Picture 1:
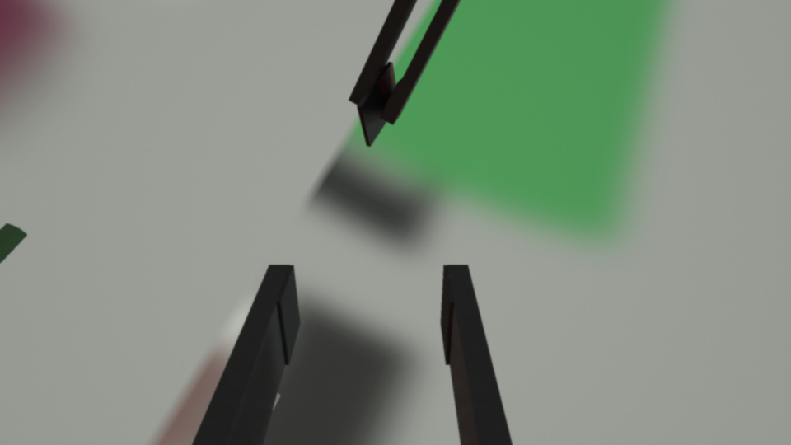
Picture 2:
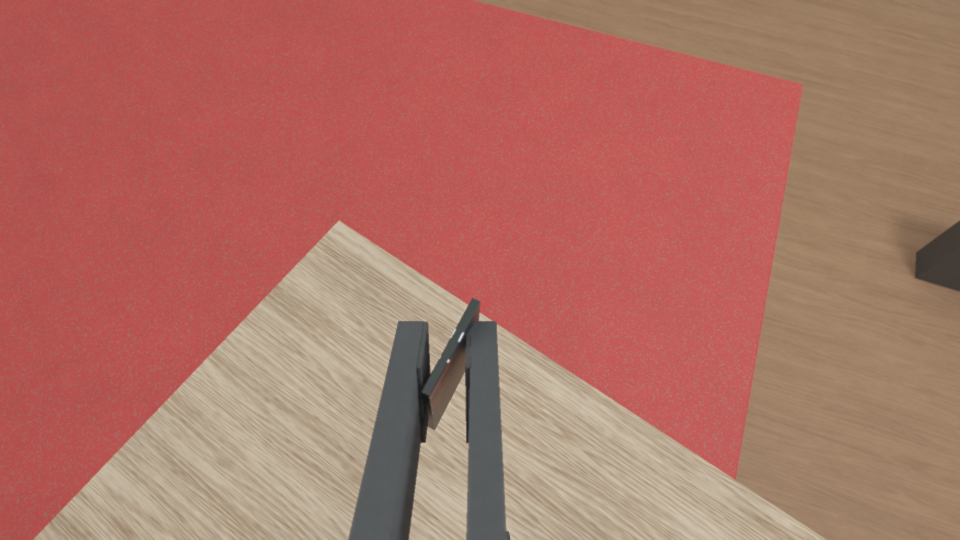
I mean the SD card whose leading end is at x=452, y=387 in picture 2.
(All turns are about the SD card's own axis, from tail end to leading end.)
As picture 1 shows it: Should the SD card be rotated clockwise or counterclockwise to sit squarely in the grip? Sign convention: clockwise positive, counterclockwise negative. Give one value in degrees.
26

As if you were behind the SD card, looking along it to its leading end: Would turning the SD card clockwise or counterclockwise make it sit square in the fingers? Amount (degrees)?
26 degrees counterclockwise
